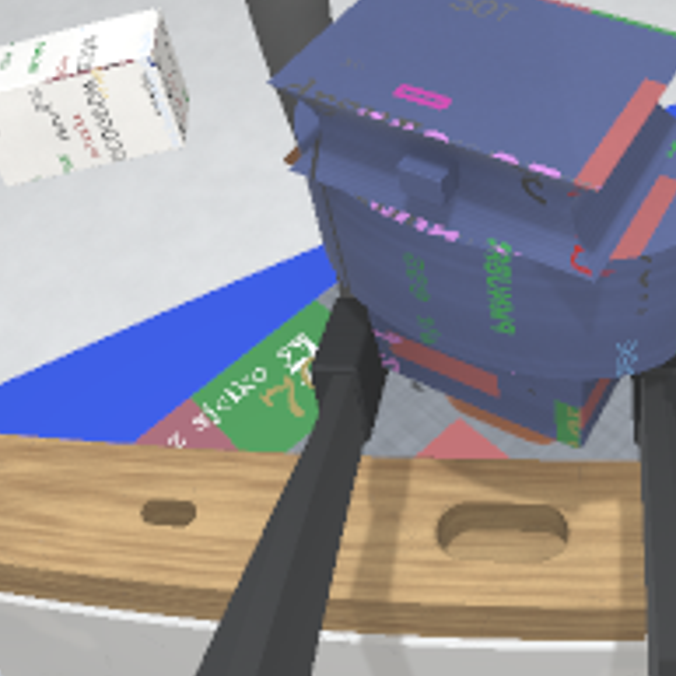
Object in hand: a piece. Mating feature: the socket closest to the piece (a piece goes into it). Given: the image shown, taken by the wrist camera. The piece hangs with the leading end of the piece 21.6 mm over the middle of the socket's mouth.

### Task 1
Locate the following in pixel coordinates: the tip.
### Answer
(510, 403)
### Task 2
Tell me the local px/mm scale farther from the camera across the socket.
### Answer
5.6
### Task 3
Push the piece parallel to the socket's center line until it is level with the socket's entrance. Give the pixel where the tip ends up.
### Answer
(520, 475)
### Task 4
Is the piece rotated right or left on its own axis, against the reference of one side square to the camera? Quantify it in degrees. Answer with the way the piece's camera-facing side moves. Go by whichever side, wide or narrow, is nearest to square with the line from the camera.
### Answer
32° left
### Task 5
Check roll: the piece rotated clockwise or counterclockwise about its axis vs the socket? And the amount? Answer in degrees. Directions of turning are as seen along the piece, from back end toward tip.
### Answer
24° clockwise
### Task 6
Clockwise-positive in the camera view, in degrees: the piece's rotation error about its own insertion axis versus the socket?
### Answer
24°
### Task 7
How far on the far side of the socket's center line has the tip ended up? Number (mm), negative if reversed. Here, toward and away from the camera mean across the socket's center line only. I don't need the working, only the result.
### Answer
9.5
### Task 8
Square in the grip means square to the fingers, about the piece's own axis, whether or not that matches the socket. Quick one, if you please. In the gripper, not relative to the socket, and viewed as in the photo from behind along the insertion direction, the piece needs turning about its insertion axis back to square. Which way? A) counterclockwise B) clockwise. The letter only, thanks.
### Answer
A
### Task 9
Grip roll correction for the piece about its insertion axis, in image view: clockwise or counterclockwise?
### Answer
counterclockwise
